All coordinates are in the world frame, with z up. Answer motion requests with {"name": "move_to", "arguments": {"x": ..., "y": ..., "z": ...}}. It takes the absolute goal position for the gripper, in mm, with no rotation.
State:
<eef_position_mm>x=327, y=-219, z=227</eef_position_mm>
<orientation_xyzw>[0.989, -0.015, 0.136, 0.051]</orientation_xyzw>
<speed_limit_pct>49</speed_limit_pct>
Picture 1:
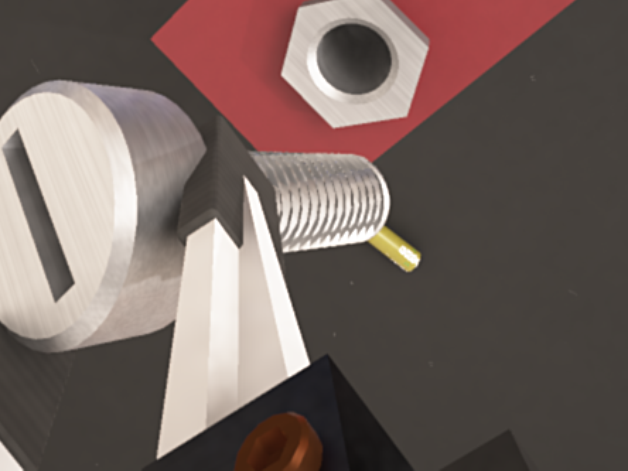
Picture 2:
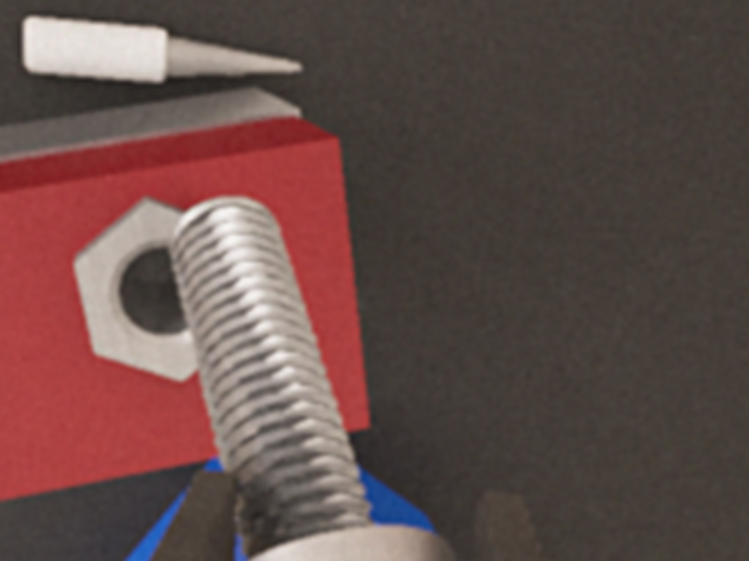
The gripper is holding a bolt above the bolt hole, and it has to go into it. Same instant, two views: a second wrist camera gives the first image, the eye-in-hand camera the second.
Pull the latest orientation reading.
[0.989, -0.015, 0.136, 0.051]
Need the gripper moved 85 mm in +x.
{"name": "move_to", "arguments": {"x": 412, "y": -219, "z": 227}}
